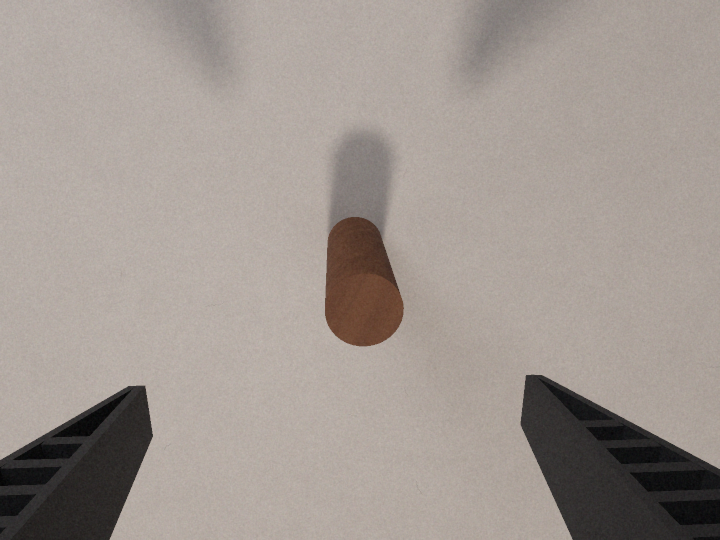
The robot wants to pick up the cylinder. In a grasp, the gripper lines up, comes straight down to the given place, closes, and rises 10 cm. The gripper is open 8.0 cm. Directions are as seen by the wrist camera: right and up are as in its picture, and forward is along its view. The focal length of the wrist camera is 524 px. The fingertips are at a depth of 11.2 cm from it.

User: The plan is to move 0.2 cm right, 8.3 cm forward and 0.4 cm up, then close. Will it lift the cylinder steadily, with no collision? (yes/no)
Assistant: no

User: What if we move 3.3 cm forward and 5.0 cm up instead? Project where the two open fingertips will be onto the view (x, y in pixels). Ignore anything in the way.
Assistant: (197, 197) and (486, 193)

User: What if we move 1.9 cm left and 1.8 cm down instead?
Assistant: (57, 495) and (434, 481)

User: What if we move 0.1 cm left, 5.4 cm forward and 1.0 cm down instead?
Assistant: (215, 396) and (468, 388)

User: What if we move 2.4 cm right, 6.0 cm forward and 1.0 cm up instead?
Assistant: (295, 329) and (537, 324)
